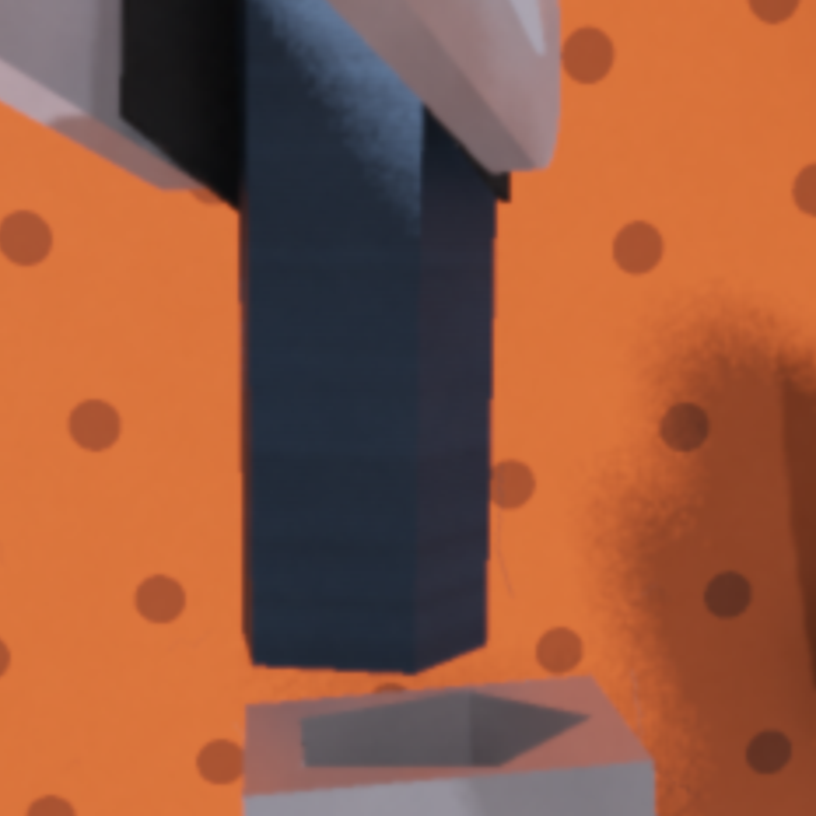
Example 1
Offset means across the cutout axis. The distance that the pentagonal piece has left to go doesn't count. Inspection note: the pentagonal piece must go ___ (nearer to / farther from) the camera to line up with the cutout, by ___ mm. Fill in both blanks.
Nearer to, 22.1 mm

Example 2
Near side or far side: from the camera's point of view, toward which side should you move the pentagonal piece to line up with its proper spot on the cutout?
Near side

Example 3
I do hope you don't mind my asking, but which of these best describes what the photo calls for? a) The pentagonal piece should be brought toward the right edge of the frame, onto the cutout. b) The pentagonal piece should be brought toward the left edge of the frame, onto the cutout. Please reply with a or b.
a

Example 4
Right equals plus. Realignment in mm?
4.9 mm

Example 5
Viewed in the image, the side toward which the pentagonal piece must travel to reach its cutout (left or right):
Right

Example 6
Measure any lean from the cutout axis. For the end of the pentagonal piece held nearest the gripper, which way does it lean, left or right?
right
